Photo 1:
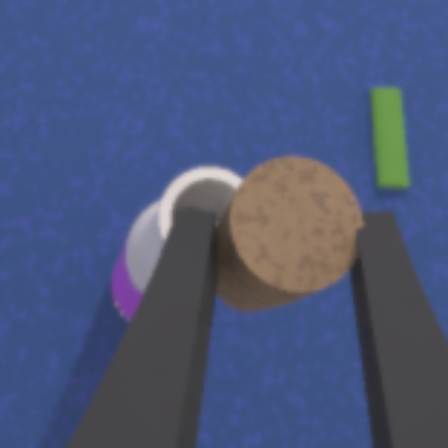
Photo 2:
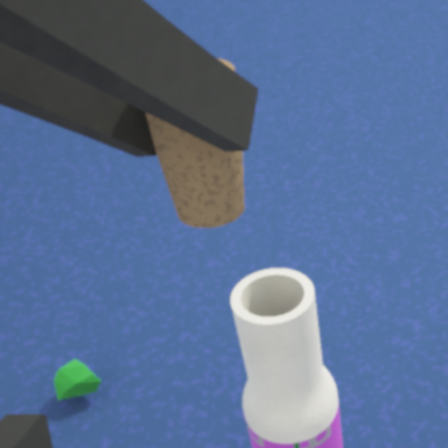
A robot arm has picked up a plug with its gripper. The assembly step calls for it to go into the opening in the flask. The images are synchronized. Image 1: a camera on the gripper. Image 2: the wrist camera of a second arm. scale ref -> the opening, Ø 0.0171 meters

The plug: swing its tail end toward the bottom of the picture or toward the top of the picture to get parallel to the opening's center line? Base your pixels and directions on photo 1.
Down
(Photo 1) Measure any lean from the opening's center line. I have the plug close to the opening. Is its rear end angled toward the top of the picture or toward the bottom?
Top
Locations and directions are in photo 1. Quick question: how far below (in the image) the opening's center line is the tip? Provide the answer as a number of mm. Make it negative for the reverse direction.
15.8
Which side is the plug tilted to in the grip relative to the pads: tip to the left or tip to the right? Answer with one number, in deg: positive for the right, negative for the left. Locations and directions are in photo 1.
-15
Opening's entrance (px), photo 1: [210, 217]
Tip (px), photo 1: [249, 267]
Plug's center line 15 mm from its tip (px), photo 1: [271, 246]
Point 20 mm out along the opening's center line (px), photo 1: [229, 195]
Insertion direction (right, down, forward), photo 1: [-0.26, 0.35, 0.90]
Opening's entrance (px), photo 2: [272, 295]
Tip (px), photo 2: [211, 210]
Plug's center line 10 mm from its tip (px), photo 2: [203, 167]
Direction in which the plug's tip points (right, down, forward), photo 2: [0.03, 0.77, 0.64]
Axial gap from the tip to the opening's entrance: 37.0 mm
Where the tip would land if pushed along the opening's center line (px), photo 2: [239, 334]
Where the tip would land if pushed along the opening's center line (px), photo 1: [209, 293]
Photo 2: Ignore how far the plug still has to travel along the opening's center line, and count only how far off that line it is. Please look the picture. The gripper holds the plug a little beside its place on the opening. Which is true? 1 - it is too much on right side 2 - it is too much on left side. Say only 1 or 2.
2
